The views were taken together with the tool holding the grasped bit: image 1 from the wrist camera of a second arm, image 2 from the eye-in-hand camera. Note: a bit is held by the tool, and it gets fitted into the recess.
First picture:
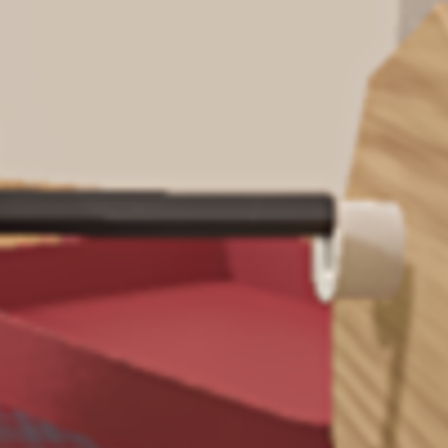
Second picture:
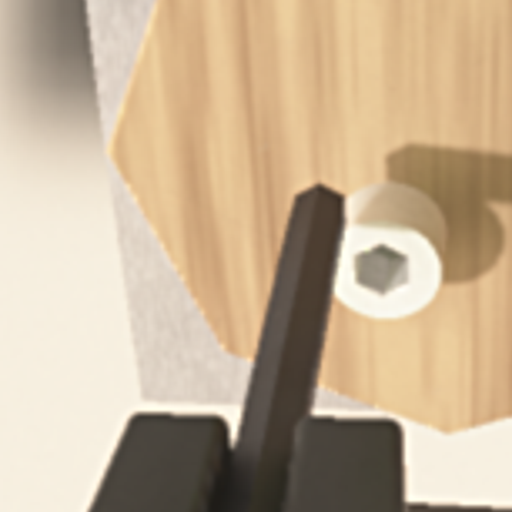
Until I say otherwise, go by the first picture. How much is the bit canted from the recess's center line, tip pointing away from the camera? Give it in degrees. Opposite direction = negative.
0
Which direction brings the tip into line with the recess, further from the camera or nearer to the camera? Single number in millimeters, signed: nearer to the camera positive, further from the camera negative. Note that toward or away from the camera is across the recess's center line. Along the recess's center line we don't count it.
-11
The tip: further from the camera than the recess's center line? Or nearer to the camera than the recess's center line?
Nearer
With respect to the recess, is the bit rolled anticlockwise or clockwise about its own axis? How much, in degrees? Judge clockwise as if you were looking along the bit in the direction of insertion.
0°
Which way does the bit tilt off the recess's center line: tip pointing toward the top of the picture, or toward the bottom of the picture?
Up
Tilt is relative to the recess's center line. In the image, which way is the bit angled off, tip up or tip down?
Tip up
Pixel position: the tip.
(333, 215)
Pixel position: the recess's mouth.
(326, 250)
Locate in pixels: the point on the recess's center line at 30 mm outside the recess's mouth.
(104, 240)
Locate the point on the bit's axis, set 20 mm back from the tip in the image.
(178, 214)
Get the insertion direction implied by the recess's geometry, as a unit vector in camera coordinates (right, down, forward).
[0.96, 0.07, 0.26]
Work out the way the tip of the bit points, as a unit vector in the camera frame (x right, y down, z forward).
[0.97, 0.04, 0.26]
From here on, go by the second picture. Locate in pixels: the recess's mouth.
(383, 270)
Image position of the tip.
(321, 206)
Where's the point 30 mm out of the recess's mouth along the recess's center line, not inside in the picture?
(349, 432)
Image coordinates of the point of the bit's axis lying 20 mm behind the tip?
(299, 306)
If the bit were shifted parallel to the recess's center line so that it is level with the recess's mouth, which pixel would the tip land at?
(323, 197)
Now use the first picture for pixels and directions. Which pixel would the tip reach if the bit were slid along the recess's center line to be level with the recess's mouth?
(348, 216)
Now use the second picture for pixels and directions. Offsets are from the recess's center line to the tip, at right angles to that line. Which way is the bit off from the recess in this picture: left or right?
left
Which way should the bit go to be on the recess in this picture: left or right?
right
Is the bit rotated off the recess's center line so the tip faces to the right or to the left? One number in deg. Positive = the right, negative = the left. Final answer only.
-2
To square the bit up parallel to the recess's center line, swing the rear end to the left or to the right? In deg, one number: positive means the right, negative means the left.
-2
